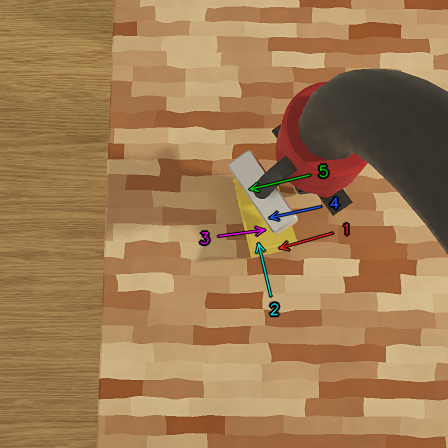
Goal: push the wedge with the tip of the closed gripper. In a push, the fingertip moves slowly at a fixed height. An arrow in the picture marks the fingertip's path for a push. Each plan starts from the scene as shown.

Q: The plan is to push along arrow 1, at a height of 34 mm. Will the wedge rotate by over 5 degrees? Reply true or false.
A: true

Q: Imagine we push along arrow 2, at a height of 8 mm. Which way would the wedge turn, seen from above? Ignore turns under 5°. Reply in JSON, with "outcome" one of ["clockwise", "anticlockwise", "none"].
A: {"outcome": "clockwise"}
